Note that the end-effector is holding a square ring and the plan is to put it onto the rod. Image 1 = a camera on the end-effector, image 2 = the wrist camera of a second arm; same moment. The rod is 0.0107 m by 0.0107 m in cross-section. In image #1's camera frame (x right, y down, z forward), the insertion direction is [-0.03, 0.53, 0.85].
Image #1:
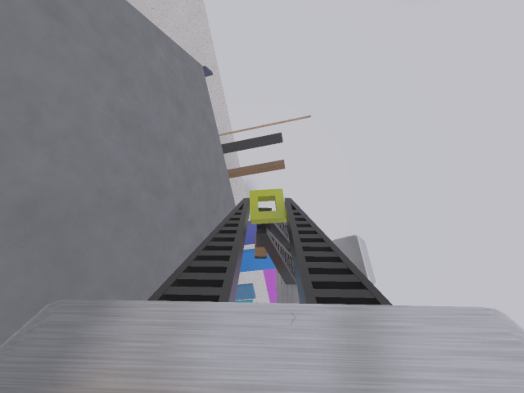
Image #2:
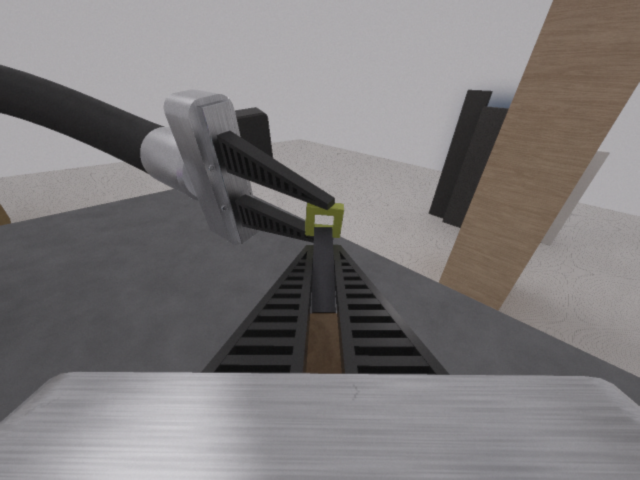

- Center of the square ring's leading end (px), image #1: (267, 208)
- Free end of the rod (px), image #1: (264, 213)
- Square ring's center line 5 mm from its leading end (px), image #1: (267, 204)
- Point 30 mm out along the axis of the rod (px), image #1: (266, 190)
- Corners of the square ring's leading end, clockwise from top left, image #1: (249, 195), (281, 193), (285, 222), (250, 224)
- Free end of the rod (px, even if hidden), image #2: (323, 232)
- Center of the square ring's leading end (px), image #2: (323, 223)
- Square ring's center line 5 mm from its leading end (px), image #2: (324, 218)
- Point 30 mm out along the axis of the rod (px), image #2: (323, 202)
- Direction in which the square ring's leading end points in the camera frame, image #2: [-0.06, 0.66, -0.75]
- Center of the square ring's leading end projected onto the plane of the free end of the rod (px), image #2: (323, 230)
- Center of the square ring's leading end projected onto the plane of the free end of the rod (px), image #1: (266, 213)

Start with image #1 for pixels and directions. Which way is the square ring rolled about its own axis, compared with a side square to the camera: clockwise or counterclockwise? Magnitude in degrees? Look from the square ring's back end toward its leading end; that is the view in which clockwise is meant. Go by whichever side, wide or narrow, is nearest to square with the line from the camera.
4° counterclockwise

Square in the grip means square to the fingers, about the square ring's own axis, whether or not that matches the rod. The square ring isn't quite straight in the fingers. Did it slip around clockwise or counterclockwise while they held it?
It slipped around counterclockwise, 4 degrees.

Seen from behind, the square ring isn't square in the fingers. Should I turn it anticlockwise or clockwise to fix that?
clockwise
